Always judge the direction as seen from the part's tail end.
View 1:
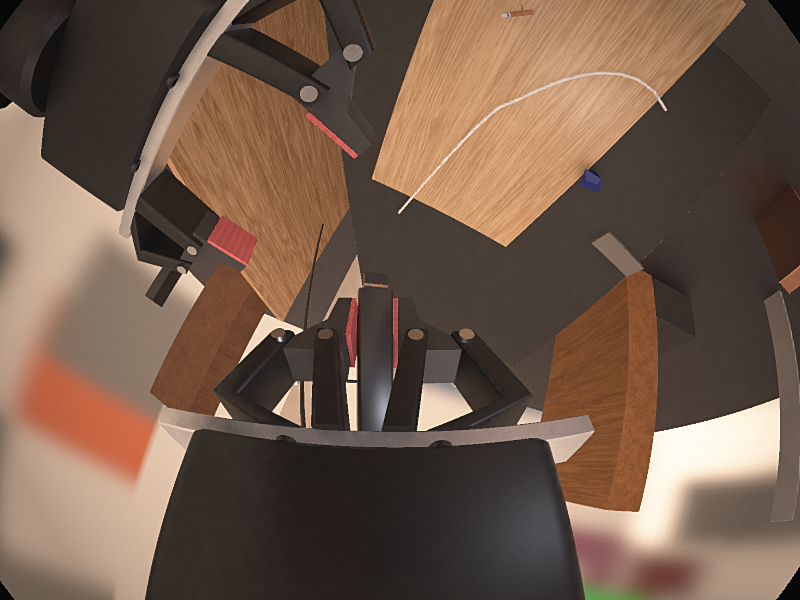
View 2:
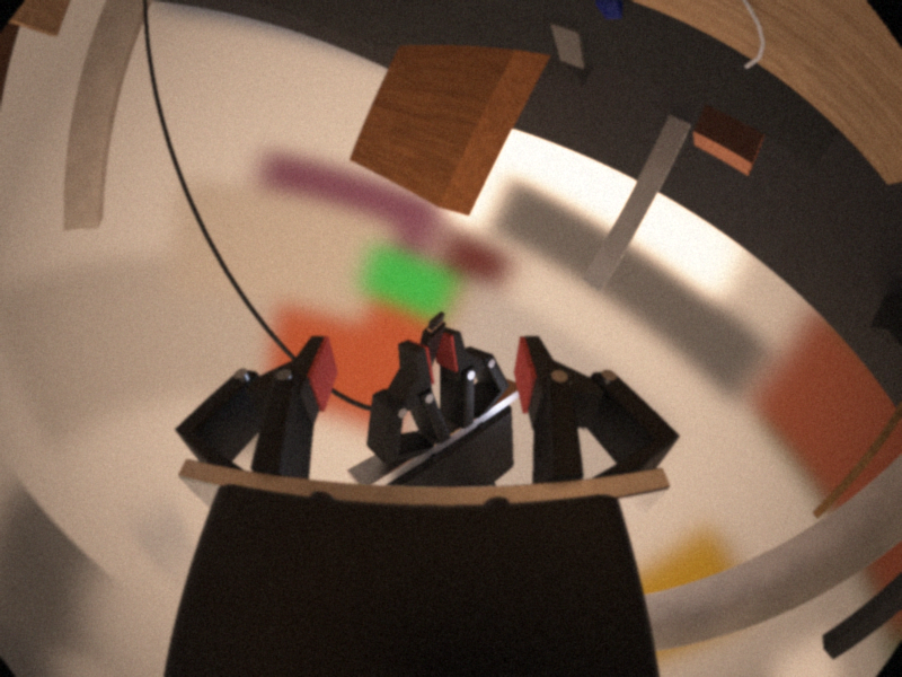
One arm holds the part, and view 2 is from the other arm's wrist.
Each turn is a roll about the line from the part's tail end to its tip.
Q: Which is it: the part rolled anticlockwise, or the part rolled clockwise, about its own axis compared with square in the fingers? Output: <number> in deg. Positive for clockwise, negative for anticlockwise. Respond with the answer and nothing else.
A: 17
